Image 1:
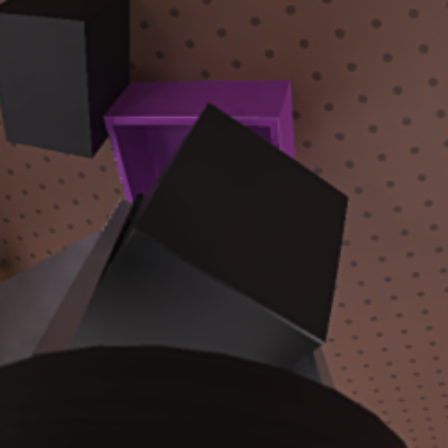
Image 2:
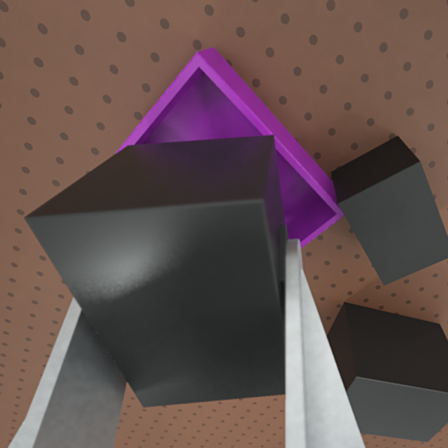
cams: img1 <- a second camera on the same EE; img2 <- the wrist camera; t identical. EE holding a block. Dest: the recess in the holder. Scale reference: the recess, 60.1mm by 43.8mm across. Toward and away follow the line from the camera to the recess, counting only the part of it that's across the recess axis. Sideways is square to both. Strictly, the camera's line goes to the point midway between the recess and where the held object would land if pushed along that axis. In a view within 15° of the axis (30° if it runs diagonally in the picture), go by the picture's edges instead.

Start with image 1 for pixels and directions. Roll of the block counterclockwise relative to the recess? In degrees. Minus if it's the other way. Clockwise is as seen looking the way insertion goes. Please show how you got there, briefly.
Across its leading end, its midline runs from [158, 176] to [283, 256]
Matched to the recess, that would run from [152, 211] to [297, 223]
So it's rolled about 38° clockwise
Answer: -38
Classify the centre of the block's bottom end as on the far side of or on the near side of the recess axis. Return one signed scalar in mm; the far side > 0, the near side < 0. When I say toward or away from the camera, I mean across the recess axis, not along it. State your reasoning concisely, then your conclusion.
Image 1: leading end at [222, 217], recess at [203, 213]
Image 2: leading end at [223, 228], recess at [231, 193]
Let g be the gap along the axis, d the offset away from image 1's camera, and s the offset to the right in image 1
s ≈ 5.3 mm
In image 1 it looks -1.1 mm out along the axis: 0.68 g + 0.73 d - 0.02 s = -1.1
In image 2 it looks 11.7 mm out along the axis: 0.44 g - 0.64 d + 0.63 s = 11.7
Solving: g = 7.2 mm, d = -8.1 mm
Answer: -8.1
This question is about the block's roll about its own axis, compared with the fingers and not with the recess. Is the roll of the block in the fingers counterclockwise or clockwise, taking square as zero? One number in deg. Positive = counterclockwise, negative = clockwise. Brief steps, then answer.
Across its leading end, its midline runs from [158, 176] to [283, 256]
Square in the fingers, that would run from [158, 176] to [283, 256]
So it's rolled about 0°
Answer: 0
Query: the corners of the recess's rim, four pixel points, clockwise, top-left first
[112, 124], [270, 126], [282, 290], [155, 278]
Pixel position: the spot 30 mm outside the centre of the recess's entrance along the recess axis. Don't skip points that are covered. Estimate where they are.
[172, 288]
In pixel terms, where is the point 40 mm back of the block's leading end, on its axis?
[175, 330]
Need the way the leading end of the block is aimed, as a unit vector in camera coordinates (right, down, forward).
[0.26, -0.63, 0.73]
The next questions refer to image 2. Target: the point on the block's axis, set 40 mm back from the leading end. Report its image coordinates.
[196, 308]
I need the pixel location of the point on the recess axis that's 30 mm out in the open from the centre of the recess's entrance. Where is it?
[212, 240]
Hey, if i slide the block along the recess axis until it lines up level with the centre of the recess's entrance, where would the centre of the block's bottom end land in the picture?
[227, 218]
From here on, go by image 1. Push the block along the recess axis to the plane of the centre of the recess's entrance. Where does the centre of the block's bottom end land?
[228, 201]
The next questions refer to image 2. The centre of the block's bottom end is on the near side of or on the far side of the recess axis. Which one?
far side
